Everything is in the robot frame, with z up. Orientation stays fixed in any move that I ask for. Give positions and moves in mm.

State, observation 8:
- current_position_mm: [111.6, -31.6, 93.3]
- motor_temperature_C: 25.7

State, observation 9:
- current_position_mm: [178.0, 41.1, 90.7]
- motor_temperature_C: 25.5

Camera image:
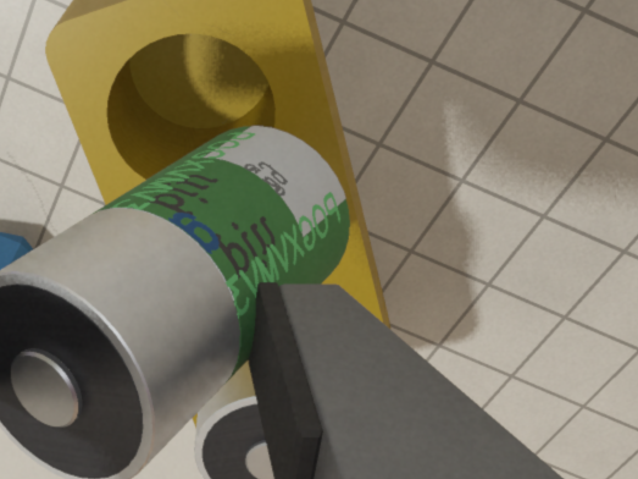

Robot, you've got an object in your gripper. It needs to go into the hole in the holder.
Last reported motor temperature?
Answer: 25.5 C
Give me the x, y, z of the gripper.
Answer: [178.0, 41.1, 90.7]
